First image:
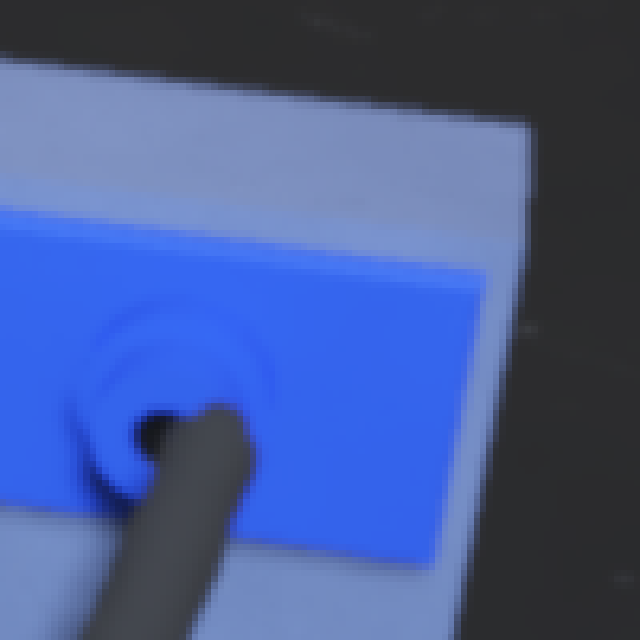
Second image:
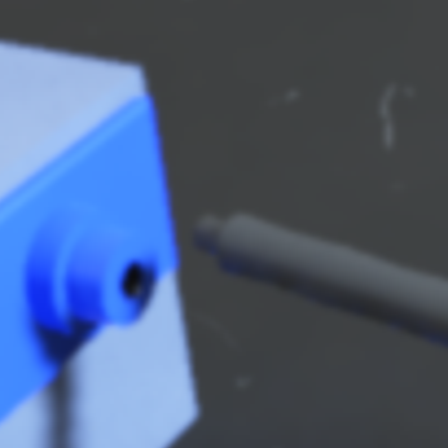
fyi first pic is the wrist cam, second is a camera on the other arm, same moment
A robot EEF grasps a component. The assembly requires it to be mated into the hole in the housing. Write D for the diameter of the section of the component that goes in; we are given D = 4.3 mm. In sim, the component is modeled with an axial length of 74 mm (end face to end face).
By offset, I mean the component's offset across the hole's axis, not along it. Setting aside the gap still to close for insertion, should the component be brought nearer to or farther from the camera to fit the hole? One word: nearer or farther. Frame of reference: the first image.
farther
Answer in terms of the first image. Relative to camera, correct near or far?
Far
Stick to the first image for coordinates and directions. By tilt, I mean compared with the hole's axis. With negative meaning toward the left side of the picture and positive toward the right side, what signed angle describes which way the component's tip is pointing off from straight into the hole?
+4°
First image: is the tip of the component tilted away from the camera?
no
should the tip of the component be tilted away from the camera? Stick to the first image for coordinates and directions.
yes
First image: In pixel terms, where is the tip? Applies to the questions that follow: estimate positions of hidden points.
(223, 425)
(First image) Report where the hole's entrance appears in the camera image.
(163, 438)
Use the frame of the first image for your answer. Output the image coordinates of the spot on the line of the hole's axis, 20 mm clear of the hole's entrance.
(127, 554)
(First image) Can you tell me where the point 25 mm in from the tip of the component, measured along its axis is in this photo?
(152, 597)
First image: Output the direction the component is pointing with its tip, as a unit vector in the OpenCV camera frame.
[0.27, -0.53, 0.80]
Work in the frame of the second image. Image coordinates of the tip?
(202, 232)
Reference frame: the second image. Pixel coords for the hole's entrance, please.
(131, 280)
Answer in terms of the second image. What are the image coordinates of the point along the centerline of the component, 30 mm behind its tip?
(410, 301)
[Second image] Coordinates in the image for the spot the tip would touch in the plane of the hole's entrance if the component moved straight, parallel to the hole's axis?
(147, 220)
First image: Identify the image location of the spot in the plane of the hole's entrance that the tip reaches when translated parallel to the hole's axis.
(234, 381)
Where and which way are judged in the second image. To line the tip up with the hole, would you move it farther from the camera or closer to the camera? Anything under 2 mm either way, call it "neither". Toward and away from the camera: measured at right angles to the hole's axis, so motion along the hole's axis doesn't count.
neither
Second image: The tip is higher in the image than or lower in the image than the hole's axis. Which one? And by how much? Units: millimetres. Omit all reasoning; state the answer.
higher, 7.6 mm
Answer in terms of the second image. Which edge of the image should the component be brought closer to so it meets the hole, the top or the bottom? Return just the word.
bottom
